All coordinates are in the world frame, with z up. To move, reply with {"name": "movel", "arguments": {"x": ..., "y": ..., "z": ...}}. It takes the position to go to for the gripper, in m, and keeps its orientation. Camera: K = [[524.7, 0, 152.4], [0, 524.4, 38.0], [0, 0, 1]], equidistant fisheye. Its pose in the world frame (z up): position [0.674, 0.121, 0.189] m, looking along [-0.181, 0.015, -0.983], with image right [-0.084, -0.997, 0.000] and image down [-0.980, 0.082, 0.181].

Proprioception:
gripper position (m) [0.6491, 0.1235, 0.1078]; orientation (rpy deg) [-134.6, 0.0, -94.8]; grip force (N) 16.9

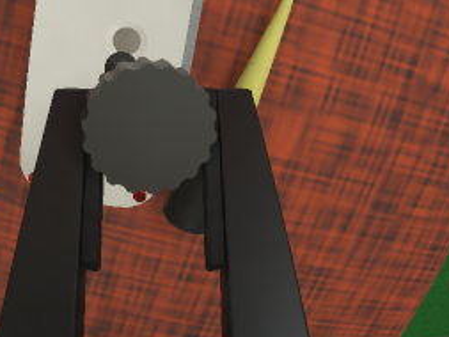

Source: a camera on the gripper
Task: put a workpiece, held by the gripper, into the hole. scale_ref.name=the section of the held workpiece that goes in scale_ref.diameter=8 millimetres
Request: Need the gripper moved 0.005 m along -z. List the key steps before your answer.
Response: Now at [0.6491, 0.1235, 0.1078]
Move by [0.0000, 0.0000, -0.0050]
x: 0.6491 + 0.0000 = 0.6491
y: 0.1235 + 0.0000 = 0.1235
z: 0.1078 - 0.0050 = 0.1028
=> {"name": "movel", "arguments": {"x": 0.6491, "y": 0.1235, "z": 0.1028}}

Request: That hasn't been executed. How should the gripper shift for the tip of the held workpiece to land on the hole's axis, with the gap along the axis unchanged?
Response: {"name": "movel", "arguments": {"x": 0.6498, "y": 0.1235, "z": 0.1078}}
